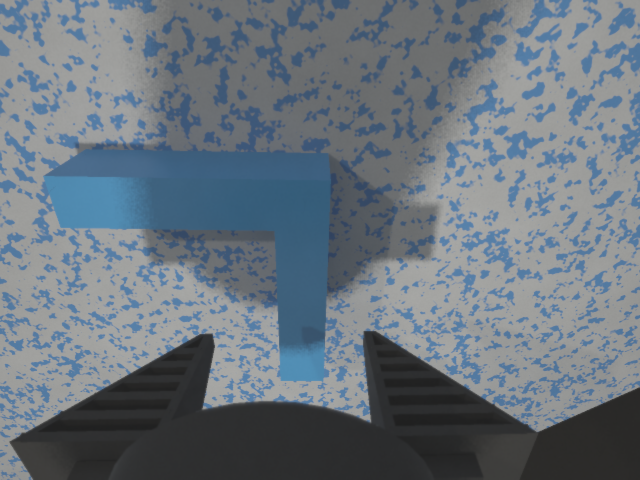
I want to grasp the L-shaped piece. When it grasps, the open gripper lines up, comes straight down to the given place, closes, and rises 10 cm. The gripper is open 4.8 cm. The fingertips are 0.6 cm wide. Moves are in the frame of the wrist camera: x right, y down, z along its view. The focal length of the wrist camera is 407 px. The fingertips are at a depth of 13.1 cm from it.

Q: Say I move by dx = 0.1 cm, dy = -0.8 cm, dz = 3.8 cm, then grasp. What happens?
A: It's held firmly, and lifts cleanly.
